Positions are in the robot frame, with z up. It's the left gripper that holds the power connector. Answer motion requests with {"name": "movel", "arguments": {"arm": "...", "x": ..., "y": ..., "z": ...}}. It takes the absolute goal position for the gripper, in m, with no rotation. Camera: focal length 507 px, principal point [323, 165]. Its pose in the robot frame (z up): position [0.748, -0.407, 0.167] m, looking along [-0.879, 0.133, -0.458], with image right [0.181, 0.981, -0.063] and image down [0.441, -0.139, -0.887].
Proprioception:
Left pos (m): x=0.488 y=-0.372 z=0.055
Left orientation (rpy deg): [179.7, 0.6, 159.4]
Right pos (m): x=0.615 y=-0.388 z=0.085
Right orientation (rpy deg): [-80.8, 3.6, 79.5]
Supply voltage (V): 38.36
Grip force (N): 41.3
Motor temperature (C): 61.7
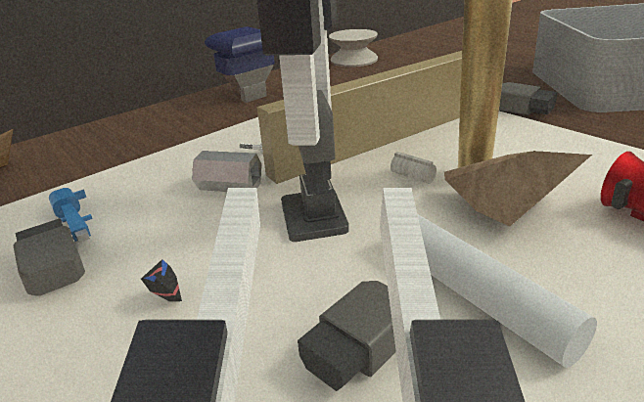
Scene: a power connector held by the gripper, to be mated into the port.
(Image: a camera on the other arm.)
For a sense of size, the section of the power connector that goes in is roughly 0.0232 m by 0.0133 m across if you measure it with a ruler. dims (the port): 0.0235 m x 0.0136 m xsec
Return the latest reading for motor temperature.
61.7 C
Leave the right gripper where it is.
{"name": "movel", "arguments": {"arm": "right", "x": 0.615, "y": -0.388, "z": 0.085}}
